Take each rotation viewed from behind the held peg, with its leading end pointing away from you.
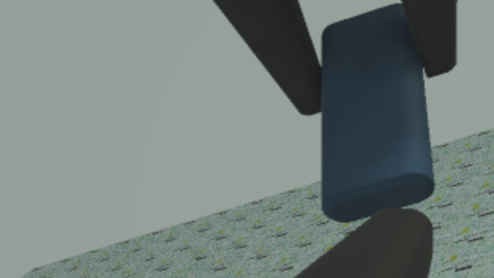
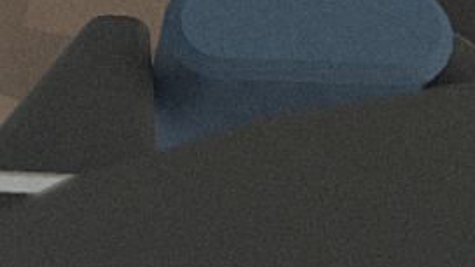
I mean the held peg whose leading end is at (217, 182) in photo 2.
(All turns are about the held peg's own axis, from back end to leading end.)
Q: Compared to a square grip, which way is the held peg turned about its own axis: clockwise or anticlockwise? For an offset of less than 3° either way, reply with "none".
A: none
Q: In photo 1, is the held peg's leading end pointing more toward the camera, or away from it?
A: toward
